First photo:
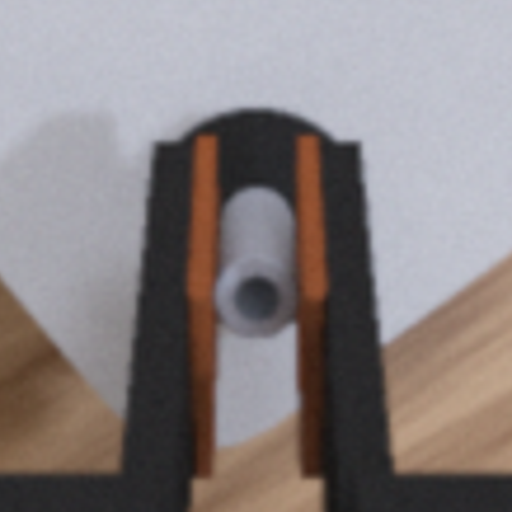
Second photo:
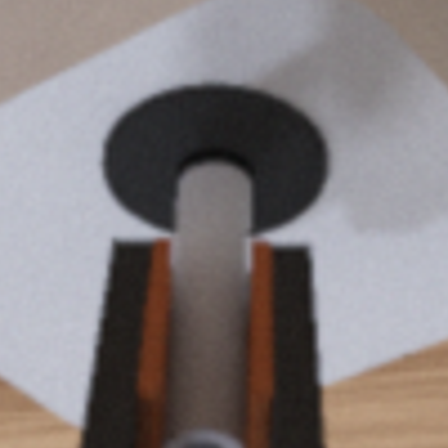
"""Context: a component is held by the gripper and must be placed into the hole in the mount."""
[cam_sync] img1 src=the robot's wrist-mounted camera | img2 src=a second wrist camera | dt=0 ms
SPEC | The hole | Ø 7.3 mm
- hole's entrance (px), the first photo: (257, 222)
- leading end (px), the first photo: (256, 223)
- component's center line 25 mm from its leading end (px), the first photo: (256, 292)
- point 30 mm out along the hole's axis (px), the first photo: (256, 307)
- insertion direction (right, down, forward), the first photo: [0.00, -0.23, 0.97]
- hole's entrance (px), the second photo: (215, 173)
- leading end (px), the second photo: (214, 186)
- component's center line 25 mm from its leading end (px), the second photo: (204, 432)
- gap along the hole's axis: 1 mm
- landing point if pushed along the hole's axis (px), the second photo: (215, 175)
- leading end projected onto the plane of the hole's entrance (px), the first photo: (257, 219)
